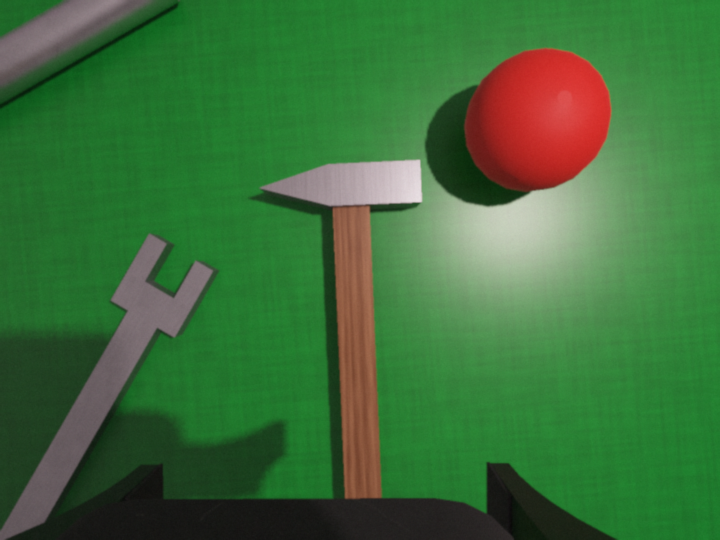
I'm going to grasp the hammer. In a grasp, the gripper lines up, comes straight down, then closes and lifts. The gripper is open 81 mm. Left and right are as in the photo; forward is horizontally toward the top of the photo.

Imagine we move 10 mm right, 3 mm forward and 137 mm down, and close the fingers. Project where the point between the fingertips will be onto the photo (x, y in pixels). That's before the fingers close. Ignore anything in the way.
(363, 363)

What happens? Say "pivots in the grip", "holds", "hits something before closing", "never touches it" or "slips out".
never touches it

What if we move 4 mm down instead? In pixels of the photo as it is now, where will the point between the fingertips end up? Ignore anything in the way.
(326, 486)
